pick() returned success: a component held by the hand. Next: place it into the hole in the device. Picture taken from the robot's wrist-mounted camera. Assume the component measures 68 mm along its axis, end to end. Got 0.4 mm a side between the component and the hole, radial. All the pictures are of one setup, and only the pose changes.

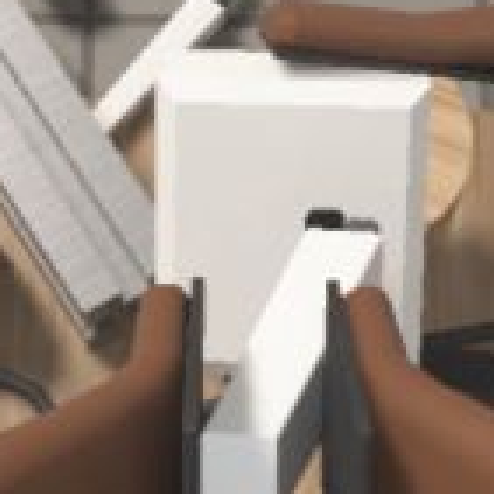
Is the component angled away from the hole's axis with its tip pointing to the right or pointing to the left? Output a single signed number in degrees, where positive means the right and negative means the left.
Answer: 8
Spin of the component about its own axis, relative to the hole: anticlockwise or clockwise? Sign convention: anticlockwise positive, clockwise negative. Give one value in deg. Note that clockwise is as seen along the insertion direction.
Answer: 0
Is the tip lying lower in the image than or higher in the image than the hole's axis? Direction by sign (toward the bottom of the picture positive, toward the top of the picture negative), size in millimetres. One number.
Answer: 0
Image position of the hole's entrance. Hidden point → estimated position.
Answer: (325, 237)
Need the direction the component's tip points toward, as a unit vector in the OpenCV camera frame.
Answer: [0.20, -0.25, 0.95]

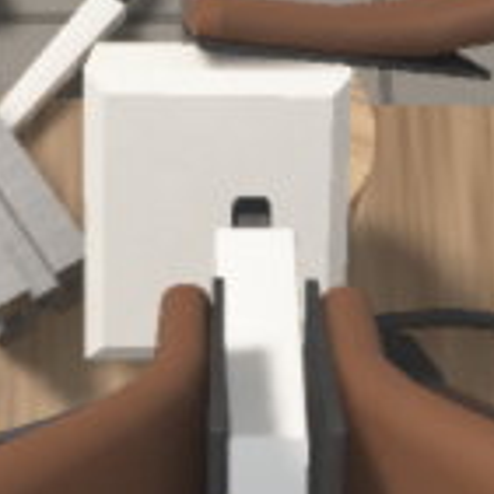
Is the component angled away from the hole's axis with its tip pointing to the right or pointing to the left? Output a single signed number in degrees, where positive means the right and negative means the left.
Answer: 0
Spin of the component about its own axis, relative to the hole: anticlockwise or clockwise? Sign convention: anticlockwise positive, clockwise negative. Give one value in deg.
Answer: 0
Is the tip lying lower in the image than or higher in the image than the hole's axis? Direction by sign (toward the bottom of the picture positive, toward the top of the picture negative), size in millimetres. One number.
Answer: 0
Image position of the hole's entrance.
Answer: (251, 224)
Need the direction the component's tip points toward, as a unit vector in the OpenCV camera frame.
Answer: [-0.01, -0.26, 0.97]

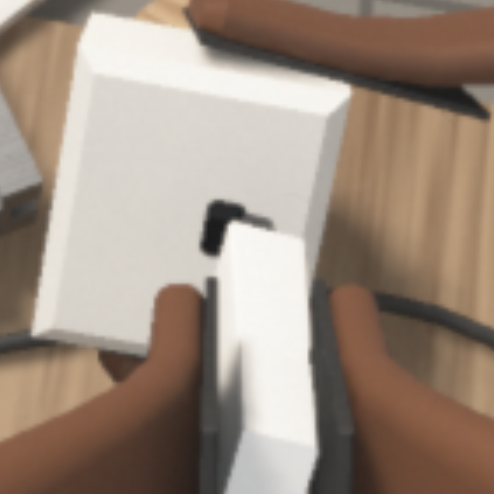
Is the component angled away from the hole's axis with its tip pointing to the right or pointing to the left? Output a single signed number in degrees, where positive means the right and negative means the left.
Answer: -1
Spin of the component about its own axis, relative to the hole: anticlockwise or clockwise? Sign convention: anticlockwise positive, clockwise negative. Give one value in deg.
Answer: -5
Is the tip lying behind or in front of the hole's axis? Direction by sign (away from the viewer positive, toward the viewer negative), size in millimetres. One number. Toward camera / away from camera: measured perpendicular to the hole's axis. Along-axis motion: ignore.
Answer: 1
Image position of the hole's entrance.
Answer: (223, 229)
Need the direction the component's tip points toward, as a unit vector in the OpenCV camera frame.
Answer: [-0.01, -0.26, 0.97]

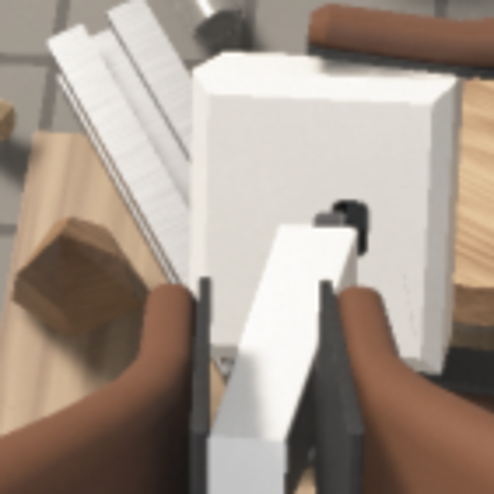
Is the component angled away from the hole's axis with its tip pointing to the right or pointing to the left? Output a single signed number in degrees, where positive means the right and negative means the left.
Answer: -2
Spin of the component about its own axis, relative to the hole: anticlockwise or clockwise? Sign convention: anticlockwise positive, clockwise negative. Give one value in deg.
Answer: 0
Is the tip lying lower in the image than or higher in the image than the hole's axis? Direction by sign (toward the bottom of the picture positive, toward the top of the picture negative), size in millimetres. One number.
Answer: -1
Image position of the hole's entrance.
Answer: (349, 228)
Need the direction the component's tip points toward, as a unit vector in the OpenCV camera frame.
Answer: [0.14, -0.27, 0.95]

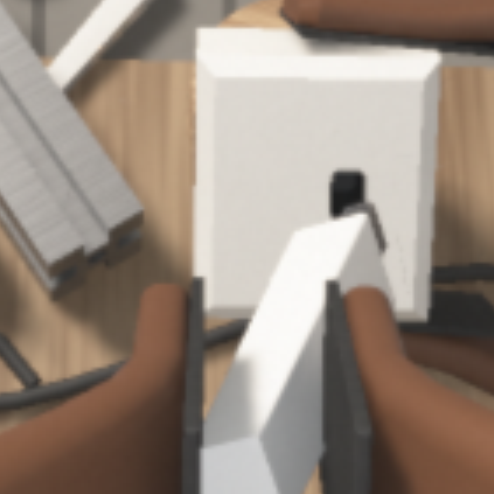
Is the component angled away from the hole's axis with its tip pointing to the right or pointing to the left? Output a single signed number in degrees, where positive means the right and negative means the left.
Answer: 12
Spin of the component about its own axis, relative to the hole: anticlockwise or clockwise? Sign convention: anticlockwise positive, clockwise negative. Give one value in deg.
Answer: 20
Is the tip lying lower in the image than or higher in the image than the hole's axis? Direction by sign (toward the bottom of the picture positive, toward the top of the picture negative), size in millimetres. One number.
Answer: -4
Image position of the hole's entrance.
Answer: (347, 195)
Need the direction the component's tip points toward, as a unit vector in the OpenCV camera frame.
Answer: [0.20, -0.29, 0.94]
